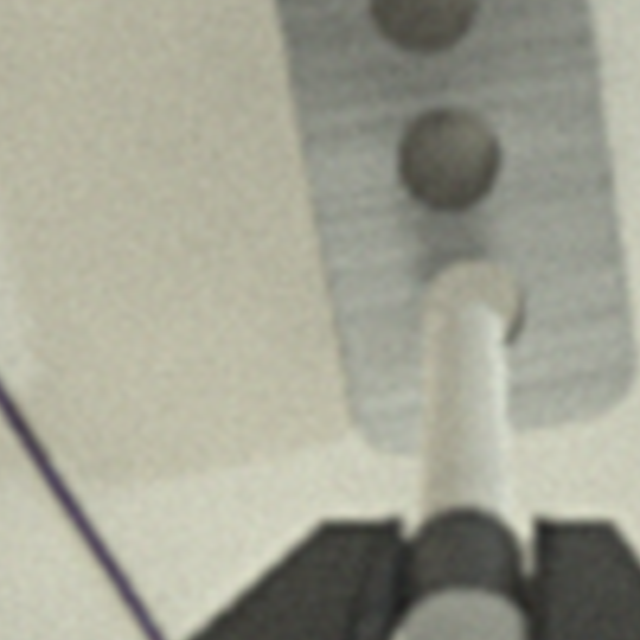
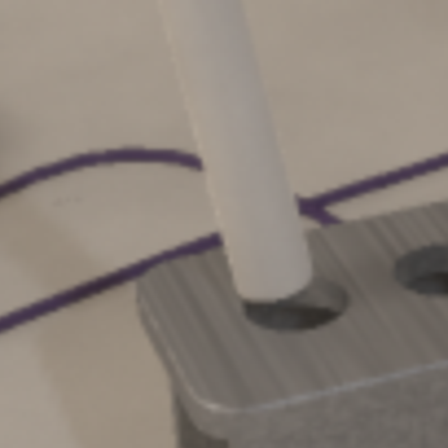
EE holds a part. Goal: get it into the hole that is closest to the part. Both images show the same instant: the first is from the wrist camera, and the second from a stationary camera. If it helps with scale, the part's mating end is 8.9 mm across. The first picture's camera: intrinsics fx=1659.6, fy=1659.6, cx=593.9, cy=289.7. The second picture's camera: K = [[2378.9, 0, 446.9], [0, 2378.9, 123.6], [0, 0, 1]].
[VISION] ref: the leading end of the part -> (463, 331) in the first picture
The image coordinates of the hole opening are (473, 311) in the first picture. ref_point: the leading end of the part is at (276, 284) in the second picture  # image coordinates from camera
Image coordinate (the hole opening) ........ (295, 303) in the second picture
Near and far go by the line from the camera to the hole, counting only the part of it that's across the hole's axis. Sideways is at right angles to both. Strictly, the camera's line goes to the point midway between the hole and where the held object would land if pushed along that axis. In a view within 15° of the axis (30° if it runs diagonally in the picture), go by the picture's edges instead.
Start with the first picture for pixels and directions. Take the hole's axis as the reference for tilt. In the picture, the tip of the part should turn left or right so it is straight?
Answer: left
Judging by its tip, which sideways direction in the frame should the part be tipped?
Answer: Left
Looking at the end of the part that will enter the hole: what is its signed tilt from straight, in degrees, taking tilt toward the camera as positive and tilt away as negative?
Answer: 4.8°
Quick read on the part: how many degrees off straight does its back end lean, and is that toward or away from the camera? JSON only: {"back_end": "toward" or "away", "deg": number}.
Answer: {"back_end": "away", "deg": 4.8}
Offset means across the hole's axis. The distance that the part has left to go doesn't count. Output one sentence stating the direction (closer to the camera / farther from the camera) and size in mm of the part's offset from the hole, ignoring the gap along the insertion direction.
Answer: The part is 1.1 mm farther from the camera.
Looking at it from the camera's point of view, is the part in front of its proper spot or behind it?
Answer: behind
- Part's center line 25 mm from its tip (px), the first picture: (463, 435)
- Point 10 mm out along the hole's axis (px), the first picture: (485, 335)
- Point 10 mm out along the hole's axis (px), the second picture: (290, 226)
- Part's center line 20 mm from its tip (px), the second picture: (234, 124)
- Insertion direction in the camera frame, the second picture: [0.04, 0.89, 0.45]
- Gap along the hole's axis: 1.9 mm
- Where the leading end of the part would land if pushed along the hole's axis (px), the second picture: (277, 299)
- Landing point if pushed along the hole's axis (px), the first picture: (461, 327)
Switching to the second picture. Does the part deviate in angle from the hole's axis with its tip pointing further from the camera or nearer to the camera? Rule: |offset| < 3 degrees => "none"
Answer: Nearer
